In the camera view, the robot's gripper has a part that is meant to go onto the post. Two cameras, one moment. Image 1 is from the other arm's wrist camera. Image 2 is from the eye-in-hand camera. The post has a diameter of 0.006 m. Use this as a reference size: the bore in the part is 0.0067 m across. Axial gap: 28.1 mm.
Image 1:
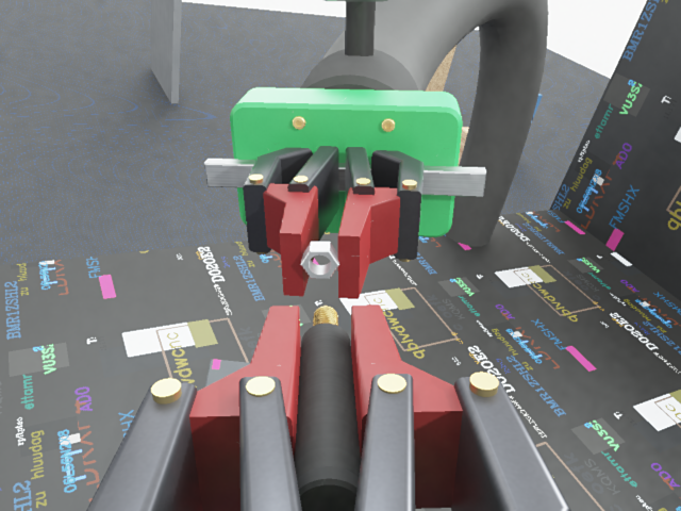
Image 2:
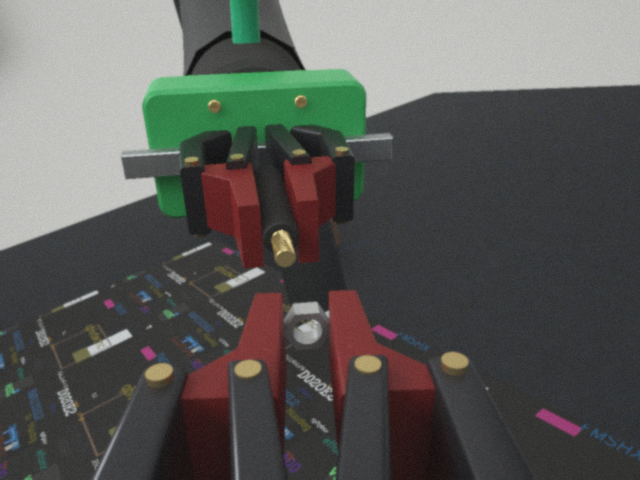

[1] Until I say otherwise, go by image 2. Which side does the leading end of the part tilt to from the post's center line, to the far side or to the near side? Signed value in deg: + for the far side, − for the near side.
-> 7
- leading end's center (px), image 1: (319, 265)
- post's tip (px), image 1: (325, 316)
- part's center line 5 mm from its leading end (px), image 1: (320, 256)
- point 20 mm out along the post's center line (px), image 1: (324, 278)
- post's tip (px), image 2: (285, 258)
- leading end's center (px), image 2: (305, 319)
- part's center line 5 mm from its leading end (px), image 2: (307, 331)
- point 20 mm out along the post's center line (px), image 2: (295, 300)
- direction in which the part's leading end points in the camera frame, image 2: [-0.11, -0.40, 0.91]
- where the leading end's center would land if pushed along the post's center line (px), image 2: (290, 257)
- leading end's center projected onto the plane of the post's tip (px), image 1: (319, 315)
